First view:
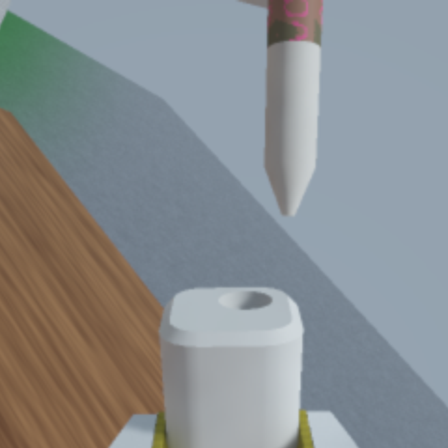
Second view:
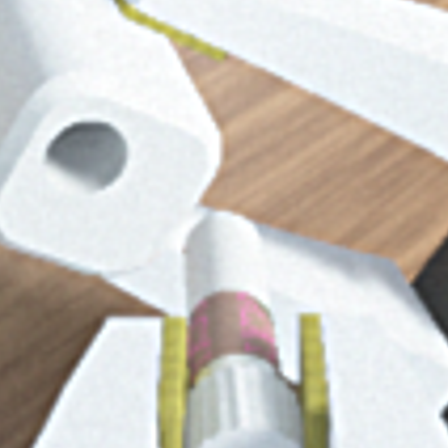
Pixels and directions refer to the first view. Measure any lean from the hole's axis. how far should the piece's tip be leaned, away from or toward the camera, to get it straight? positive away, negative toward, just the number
+18°

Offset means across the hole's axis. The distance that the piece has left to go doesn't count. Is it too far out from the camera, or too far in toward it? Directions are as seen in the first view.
Too far in toward the camera, 9.0 mm.

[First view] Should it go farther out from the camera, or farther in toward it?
Farther out from the camera, 9.0 mm.

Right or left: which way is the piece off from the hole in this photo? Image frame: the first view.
It's off to the right.
